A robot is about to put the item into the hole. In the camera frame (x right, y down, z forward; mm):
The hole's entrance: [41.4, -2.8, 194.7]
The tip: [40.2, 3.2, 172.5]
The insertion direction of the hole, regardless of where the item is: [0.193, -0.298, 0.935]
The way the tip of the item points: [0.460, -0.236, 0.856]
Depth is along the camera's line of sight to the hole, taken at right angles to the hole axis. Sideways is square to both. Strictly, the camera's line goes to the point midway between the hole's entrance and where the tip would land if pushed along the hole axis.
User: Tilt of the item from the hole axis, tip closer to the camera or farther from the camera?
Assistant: farther
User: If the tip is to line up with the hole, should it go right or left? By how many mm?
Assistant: 3 mm left
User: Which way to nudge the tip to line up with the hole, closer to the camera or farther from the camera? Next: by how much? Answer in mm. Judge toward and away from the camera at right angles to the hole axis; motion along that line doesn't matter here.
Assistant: 1 mm farther
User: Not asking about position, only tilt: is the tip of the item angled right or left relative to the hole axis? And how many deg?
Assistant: 16° right
